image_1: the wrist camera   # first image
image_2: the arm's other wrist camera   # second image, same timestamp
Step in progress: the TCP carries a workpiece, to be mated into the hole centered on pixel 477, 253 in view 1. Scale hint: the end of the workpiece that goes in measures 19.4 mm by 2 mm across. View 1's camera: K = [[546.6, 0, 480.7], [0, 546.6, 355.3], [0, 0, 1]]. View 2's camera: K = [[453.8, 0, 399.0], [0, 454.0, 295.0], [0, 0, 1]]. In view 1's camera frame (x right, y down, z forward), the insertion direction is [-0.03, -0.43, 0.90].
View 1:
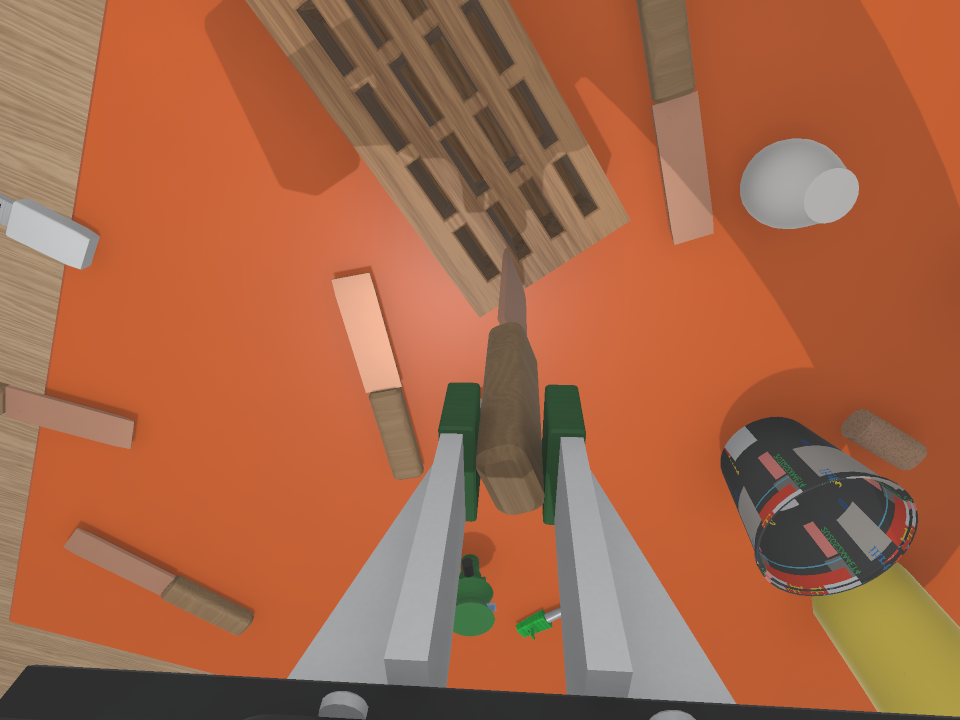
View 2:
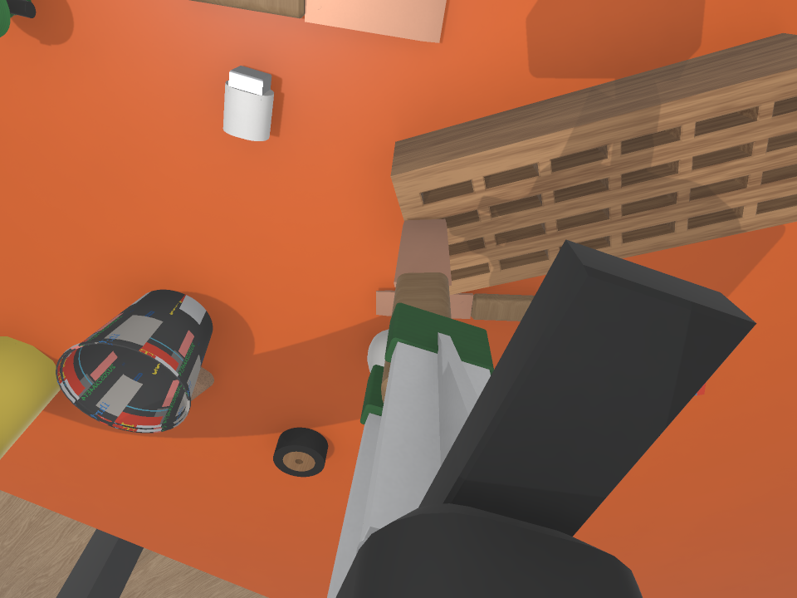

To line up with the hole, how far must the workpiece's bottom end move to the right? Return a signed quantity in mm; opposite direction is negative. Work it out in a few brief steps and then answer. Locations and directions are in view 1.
Tip at (514, 270), hole at (477, 253)
Gap along the axis ≈ 4.0 mm
Pushed straight in, it lands at (513, 267)
Its miss has a component of 33.8 px to the right
Scale that way ≈ 2.59 px/mm
Offset = 33.8 / 2.59 = 13.1 mm
=> -13.1
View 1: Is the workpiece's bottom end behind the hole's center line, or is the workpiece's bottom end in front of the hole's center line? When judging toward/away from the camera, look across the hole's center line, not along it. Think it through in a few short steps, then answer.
View 1: tip at (514, 270), hole at (477, 253)
View 2: tip at (424, 220), hole at (447, 193)
Let g be the gap along the axis, d the offset away from view 1's camera, and s the offset to the right in view 1
s ≈ 13.1 mm
In view 1 it looks 7.3 mm out along the axis: 0.26 g + 0.96 d - 0.11 s = 7.3
In view 2 it looks 10.6 mm out along the axis: 0.38 g - 0.3 d + 0.88 s = 10.6
Solving: g = 3.9 mm, d = 8.0 mm
=> behind
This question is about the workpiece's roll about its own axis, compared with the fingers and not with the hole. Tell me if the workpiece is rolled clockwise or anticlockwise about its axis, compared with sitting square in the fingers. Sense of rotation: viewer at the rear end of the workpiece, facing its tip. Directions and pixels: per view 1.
anticlockwise
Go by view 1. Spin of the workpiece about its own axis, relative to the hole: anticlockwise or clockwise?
clockwise
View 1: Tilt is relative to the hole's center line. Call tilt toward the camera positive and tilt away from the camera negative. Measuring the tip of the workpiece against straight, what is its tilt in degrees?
+2°
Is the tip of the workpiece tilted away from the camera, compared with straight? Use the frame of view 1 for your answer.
No
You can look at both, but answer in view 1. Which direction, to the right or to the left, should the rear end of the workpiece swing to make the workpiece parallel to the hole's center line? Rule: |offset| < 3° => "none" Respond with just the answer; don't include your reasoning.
right
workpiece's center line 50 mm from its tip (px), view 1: (513, 327)
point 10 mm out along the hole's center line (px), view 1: (477, 260)
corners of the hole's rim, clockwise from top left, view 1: (453, 233), (466, 224), (500, 273), (487, 281)
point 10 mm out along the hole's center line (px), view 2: (448, 202)
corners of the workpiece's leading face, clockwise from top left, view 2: (404, 220), (445, 219), (445, 221), (404, 222)
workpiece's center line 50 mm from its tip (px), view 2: (423, 267)
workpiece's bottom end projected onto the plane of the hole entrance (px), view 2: (424, 217)
